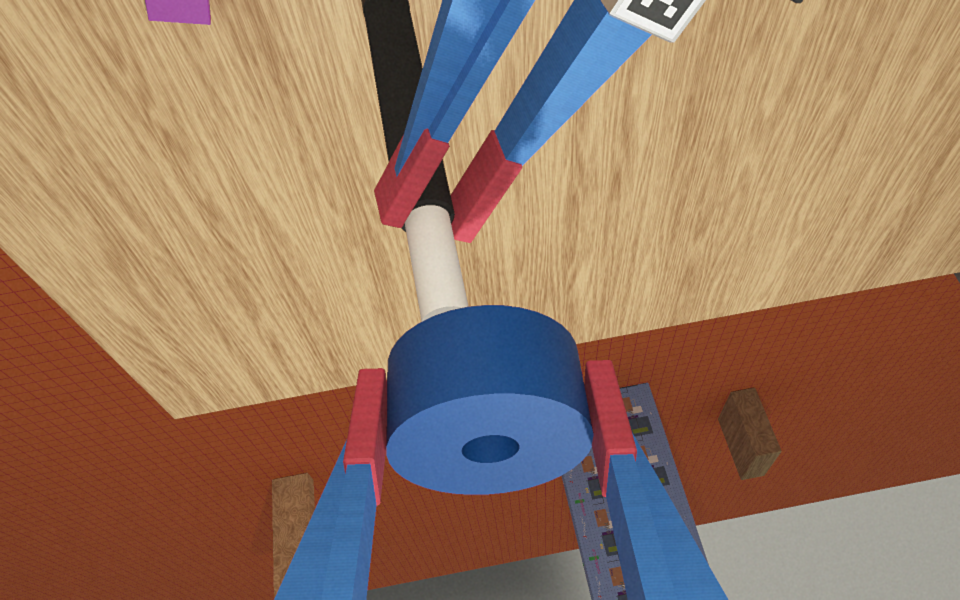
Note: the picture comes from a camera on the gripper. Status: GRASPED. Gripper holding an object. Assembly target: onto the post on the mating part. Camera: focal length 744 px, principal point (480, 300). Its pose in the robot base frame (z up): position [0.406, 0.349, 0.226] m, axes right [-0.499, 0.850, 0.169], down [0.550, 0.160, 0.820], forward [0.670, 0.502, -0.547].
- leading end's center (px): (482, 363)
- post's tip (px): (446, 319)
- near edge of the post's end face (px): (443, 307)
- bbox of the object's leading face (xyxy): [387, 304, 577, 413]
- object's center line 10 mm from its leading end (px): (486, 405)
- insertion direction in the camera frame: [-0.19, -0.83, 0.53]
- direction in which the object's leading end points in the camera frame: [-0.07, -0.77, 0.63]
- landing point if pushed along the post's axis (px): (472, 315)
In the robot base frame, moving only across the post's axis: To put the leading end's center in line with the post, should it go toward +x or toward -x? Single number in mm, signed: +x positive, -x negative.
3
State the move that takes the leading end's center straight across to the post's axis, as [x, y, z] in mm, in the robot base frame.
[3.1, -4.9, 0.1]
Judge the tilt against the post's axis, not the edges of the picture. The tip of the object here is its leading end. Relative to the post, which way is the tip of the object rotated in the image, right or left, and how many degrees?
Right, 6 degrees
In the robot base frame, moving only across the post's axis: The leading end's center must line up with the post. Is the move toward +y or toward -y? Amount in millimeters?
-y, 5 mm
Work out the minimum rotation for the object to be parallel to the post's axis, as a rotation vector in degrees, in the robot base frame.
[-9, 2, 0]
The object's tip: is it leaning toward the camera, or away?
away
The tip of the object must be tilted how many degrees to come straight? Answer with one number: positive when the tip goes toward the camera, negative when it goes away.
+7°
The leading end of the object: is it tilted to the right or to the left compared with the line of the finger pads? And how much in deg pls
left, 2 degrees
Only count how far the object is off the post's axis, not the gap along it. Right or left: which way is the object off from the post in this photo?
It's off to the right.
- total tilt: 9 degrees
